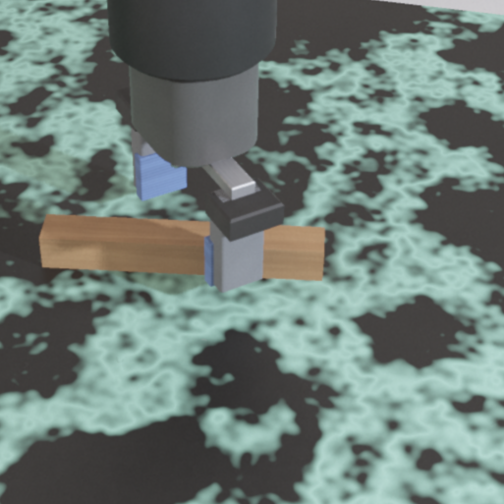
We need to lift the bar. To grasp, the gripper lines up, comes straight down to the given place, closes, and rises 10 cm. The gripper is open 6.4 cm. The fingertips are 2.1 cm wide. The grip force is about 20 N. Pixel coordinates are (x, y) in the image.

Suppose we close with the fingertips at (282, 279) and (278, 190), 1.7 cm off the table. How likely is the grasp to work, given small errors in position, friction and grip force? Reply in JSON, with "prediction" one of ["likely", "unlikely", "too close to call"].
{"prediction": "too close to call"}
